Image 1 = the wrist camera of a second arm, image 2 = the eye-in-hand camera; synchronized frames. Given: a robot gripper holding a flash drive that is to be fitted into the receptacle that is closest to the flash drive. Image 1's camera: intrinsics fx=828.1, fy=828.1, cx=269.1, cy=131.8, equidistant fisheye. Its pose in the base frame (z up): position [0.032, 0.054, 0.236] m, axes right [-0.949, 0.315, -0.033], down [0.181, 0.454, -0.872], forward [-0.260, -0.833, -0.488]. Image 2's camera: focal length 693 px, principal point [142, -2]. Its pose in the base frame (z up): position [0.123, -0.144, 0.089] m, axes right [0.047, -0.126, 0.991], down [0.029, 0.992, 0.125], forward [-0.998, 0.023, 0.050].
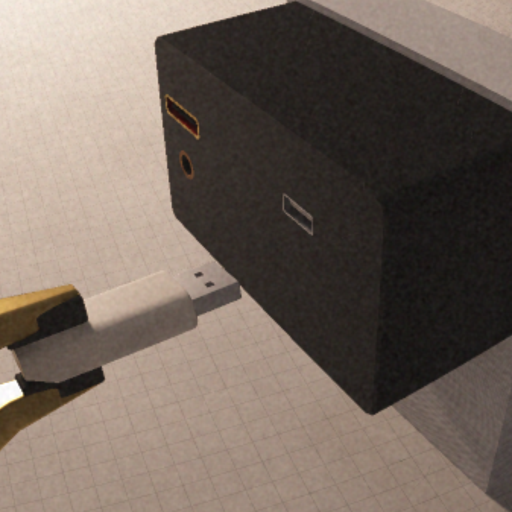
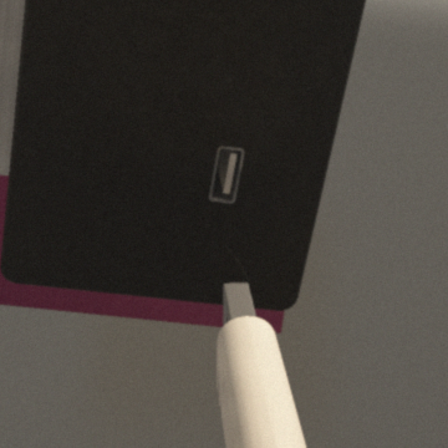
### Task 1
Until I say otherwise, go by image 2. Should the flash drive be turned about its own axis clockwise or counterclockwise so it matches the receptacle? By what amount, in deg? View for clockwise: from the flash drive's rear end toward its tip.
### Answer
clockwise, 9 degrees
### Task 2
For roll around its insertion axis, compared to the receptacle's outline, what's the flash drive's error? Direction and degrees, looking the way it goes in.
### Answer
Counterclockwise 9°
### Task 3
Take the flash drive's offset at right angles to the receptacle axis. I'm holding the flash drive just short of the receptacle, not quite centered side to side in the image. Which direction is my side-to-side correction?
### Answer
Rightward.
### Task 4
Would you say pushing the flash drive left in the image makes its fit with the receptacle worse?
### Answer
Yes
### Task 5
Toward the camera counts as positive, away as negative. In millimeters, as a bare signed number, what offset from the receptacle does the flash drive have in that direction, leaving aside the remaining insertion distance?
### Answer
-12
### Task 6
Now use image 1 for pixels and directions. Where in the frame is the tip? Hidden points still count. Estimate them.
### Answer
[228, 279]
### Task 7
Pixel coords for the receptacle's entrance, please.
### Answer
[297, 214]
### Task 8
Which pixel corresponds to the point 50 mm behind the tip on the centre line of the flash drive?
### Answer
[17, 360]
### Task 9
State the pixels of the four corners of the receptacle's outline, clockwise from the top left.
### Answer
[284, 194], [312, 217], [312, 234], [284, 210]
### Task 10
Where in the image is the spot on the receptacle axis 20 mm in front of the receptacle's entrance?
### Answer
[227, 241]
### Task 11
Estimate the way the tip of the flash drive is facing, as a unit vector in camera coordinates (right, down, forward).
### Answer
[0.85, -0.28, 0.44]
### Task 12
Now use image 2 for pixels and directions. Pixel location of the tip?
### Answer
[235, 310]
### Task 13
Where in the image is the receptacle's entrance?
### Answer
[226, 175]
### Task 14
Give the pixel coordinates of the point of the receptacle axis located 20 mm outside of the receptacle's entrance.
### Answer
[240, 229]
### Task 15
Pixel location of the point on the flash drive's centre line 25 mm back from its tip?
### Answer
[259, 426]
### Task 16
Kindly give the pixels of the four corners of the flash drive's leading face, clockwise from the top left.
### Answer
[223, 282], [247, 281], [247, 337], [222, 338]
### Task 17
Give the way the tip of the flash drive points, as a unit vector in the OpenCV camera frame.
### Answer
[-0.01, -0.25, 0.97]
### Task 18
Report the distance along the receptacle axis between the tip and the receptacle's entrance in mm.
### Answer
27 mm
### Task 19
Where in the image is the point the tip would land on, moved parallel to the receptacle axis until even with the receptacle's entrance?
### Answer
[217, 225]
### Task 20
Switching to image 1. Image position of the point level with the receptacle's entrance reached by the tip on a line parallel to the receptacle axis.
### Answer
[326, 238]
